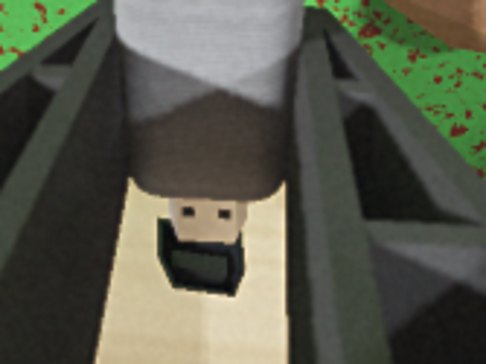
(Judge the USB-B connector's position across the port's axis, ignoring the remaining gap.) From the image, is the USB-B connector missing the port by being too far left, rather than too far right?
Yes

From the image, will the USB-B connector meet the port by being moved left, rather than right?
No

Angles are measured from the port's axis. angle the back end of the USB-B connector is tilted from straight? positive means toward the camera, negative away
+15°

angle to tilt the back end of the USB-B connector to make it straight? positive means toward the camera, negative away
-15°

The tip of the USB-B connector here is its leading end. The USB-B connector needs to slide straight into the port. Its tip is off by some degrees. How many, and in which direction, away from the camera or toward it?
15 degrees, away from the camera.

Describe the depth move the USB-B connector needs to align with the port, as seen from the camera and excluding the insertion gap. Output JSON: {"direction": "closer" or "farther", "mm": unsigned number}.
{"direction": "farther", "mm": 3}

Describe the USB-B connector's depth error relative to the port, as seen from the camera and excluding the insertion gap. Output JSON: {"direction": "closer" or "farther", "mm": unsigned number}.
{"direction": "closer", "mm": 3}

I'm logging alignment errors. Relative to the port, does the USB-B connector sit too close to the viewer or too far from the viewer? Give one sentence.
It sits too close to the viewer.

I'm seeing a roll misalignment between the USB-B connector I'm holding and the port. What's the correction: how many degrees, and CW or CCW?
5° CCW

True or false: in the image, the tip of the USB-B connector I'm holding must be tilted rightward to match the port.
False

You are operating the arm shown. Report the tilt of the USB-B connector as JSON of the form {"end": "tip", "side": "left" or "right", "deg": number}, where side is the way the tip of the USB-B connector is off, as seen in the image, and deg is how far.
{"end": "tip", "side": "right", "deg": 12}
